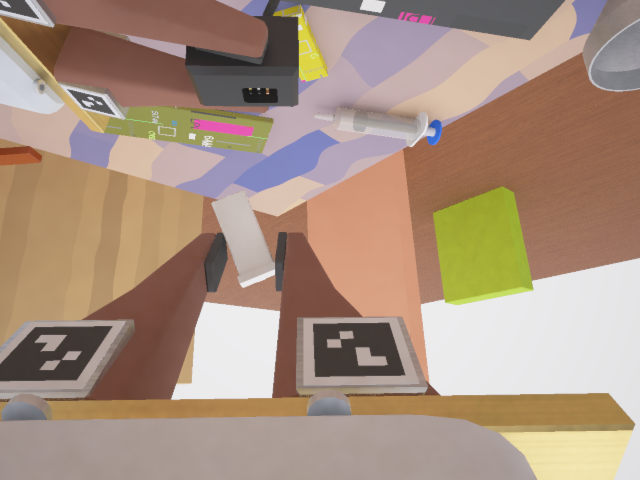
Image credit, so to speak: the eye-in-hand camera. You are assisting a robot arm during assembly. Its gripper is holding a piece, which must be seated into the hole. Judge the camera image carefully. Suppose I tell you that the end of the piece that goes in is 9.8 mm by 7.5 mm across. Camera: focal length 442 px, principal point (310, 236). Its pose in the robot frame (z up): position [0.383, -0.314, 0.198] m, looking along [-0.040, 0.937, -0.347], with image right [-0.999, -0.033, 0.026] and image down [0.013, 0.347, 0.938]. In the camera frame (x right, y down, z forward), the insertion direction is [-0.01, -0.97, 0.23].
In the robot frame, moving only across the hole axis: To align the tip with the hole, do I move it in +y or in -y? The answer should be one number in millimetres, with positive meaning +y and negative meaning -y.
-2
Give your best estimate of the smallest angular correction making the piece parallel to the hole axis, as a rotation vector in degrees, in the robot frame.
[0, 22, -3]
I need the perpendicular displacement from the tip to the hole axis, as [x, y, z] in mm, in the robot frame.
[-8.3, -2.1, 0.4]
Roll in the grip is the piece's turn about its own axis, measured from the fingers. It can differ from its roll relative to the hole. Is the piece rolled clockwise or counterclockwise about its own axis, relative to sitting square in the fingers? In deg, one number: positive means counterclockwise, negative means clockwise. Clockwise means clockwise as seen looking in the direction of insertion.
-2
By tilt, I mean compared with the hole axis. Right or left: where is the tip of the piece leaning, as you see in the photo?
left
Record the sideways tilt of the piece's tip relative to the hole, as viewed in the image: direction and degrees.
Left, 22°
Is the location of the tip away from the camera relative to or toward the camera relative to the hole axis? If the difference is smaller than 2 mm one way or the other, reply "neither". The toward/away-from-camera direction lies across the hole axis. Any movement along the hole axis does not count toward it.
away
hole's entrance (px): (260, 95)
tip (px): (229, 199)
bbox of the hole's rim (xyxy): [241, 88, 278, 102]
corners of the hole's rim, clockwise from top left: (241, 88), (277, 88), (278, 102), (244, 102)
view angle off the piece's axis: 70°
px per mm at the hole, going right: 3.4
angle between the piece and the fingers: 56°
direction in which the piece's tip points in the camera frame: [-0.39, -0.90, 0.21]
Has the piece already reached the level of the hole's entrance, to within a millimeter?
no
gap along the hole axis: 31 mm
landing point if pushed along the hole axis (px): (232, 99)
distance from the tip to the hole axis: 9 mm
